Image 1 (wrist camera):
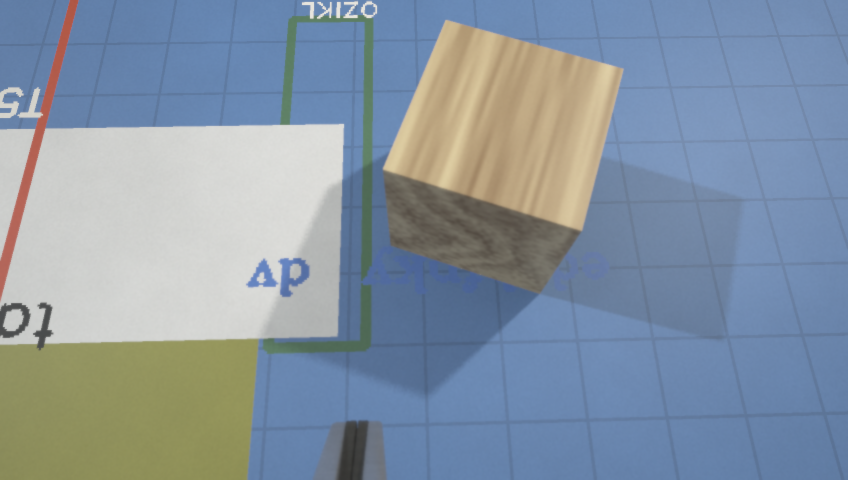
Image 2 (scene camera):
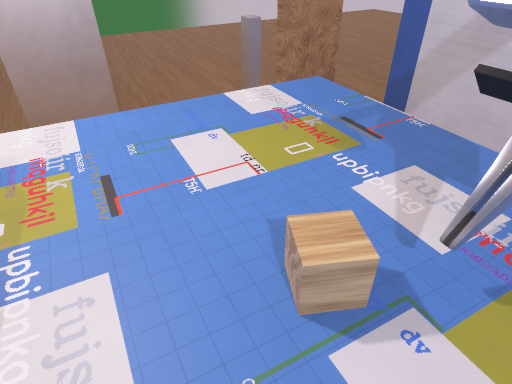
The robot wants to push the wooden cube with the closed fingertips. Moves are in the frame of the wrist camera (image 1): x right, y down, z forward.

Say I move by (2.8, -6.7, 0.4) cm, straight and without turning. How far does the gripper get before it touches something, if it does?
All the way

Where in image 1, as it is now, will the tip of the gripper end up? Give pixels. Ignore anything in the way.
(511, 68)

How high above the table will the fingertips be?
5.3 cm
